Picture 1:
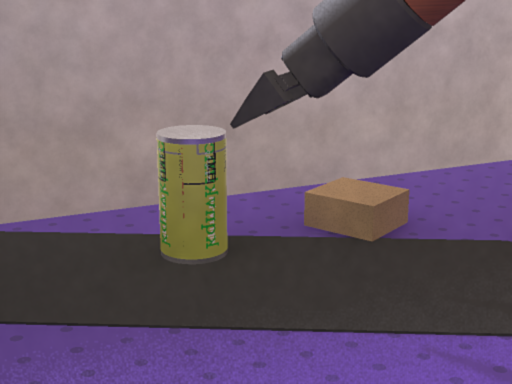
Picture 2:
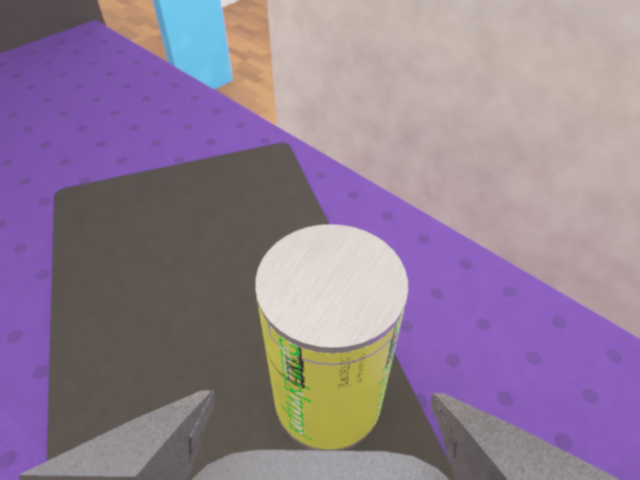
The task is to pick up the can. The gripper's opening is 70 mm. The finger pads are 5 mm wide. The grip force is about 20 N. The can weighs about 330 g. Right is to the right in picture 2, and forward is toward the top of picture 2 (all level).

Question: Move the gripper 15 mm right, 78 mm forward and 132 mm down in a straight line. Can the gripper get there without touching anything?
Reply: No.
